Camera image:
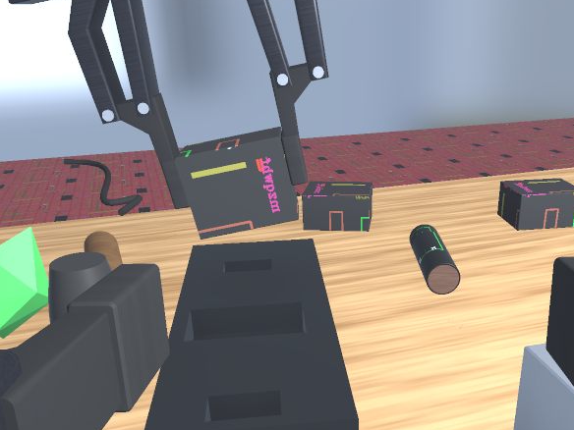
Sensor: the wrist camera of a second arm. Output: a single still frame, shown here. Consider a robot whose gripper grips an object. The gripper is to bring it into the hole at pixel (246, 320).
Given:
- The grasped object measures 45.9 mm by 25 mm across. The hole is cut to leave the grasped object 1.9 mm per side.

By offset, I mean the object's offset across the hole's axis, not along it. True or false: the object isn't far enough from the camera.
False

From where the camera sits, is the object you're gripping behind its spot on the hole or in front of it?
Behind

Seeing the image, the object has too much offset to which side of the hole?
The right

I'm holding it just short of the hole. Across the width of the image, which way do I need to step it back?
To the left.

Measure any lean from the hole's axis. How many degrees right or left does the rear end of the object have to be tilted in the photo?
10° right.

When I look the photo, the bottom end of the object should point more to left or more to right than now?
left
